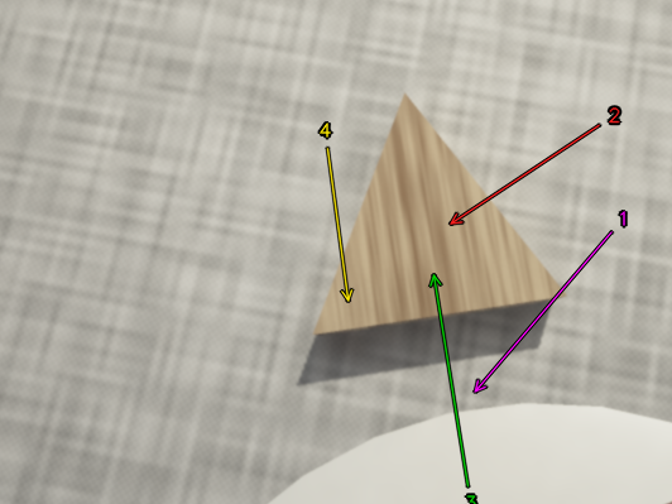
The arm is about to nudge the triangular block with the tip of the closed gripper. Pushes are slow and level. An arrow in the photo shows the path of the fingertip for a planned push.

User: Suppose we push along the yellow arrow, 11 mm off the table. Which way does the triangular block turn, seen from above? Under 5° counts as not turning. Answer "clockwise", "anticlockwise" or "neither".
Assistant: anticlockwise
